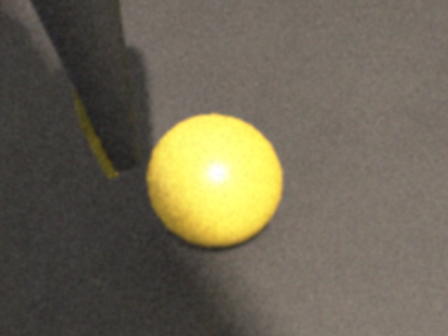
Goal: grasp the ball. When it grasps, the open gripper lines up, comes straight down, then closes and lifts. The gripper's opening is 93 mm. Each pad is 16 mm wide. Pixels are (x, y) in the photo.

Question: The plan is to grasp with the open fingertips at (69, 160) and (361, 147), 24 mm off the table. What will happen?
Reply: It's held firmly, and lifts cleanly.
